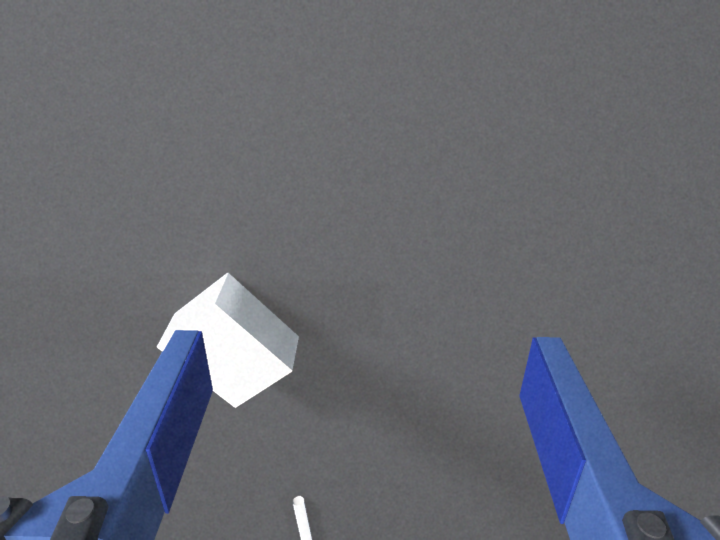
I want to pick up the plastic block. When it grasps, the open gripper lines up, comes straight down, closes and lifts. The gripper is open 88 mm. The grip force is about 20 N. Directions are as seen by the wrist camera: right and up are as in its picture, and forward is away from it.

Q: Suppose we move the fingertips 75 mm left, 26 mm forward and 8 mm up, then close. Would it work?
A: No
